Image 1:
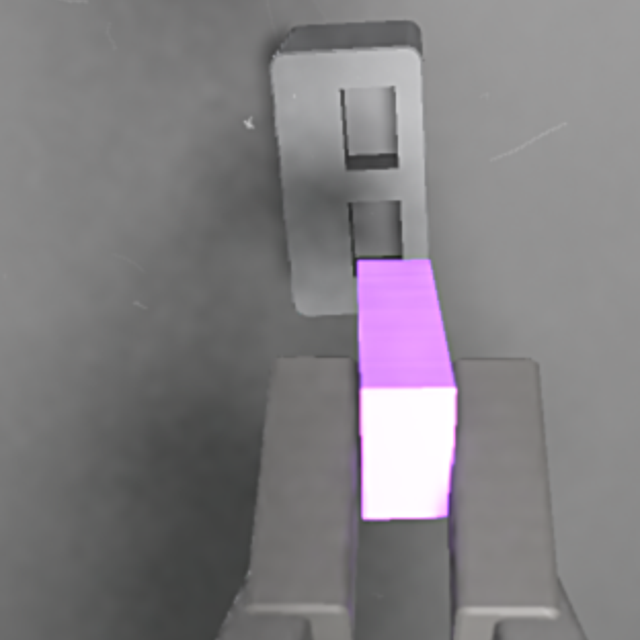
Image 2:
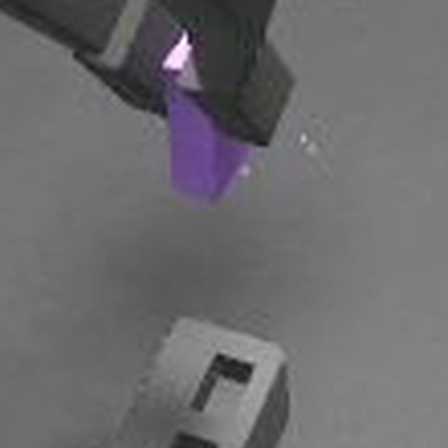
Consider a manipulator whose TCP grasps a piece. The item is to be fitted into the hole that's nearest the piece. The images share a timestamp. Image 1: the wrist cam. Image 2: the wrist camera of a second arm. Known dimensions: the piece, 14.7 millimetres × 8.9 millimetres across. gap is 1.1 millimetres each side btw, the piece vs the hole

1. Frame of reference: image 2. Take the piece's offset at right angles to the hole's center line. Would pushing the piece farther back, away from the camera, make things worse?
No

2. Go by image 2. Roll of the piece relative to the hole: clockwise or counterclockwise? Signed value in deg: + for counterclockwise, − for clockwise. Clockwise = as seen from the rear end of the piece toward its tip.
-3

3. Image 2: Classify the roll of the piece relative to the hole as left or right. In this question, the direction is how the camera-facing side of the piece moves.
left

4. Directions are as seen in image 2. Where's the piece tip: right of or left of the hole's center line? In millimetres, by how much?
4.4 mm right

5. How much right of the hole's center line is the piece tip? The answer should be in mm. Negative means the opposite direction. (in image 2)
+4.4
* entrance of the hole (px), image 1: (369, 129)
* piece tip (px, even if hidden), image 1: (393, 313)
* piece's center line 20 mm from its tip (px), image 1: (400, 385)
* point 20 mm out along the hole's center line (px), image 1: (366, 156)
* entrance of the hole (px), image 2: (222, 386)
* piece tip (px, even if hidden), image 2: (212, 169)
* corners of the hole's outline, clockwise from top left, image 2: (215, 352), (256, 365), (230, 421), (188, 407)
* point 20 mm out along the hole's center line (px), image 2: (216, 343)
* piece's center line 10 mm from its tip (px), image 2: (210, 136)
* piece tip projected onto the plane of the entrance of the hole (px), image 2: (242, 397)
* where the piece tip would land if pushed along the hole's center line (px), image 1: (399, 134)

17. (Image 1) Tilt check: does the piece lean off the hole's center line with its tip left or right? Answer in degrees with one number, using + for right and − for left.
-3
